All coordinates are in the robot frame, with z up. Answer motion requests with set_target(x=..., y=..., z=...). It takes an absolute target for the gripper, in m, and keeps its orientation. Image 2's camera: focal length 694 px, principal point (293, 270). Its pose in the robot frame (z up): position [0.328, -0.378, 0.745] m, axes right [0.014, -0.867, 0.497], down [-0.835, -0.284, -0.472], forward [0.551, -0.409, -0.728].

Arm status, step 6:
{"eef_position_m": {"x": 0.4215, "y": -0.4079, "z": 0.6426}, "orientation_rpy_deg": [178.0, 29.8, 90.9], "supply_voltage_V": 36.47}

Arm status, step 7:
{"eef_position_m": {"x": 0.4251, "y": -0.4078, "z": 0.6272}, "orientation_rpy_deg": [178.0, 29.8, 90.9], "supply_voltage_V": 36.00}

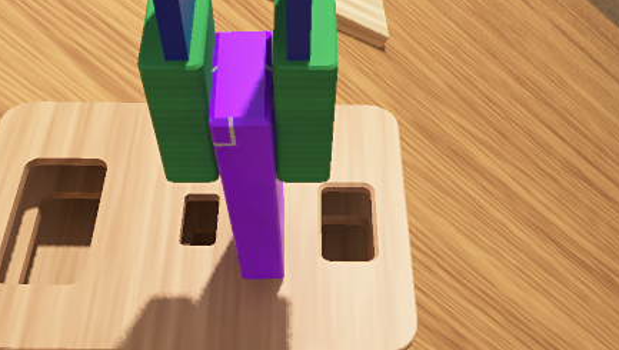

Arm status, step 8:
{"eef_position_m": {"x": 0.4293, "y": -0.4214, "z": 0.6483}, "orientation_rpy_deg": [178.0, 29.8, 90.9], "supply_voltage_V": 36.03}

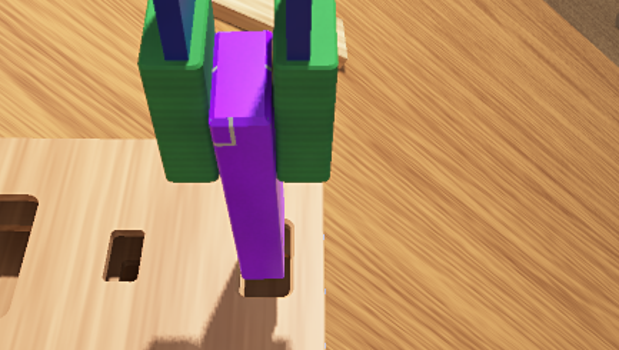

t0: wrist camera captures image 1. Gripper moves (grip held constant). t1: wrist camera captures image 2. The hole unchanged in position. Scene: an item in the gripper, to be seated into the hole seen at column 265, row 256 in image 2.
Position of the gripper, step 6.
{"x": 0.4215, "y": -0.4079, "z": 0.6426}

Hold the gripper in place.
set_target(x=0.4293, y=-0.4214, z=0.6483)

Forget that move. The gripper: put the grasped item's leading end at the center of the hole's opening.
set_target(x=0.4337, y=-0.4277, z=0.6369)
